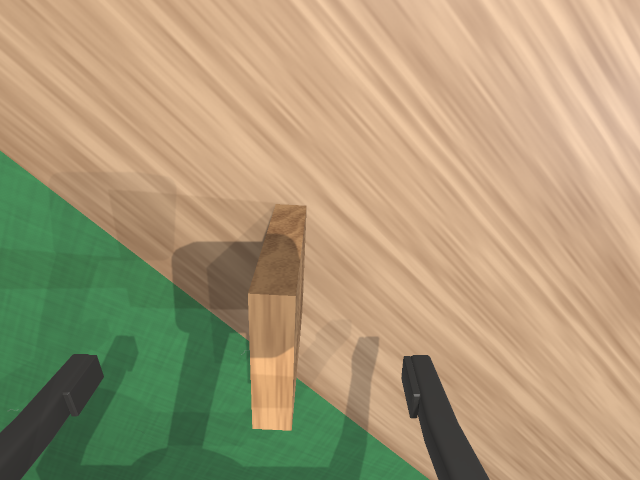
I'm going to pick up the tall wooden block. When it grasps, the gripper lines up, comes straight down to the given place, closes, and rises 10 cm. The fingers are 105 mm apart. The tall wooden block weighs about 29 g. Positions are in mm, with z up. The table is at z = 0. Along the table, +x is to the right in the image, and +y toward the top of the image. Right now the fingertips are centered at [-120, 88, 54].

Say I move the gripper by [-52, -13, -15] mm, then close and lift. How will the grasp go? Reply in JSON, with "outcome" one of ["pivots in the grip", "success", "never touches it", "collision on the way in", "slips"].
{"outcome": "collision on the way in"}

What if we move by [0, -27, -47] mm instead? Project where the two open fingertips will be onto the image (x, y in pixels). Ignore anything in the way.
[163, 336] and [380, 337]

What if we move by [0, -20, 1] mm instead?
[113, 407] and [397, 409]

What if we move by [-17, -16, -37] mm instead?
[113, 332] and [347, 333]

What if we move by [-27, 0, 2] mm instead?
[22, 368] and [325, 370]

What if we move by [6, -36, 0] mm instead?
[138, 434] and [409, 436]

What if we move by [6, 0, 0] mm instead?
[117, 365] and [418, 366]

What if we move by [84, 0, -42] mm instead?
[337, 298] and [579, 299]

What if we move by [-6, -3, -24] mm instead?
[117, 329] and [375, 329]
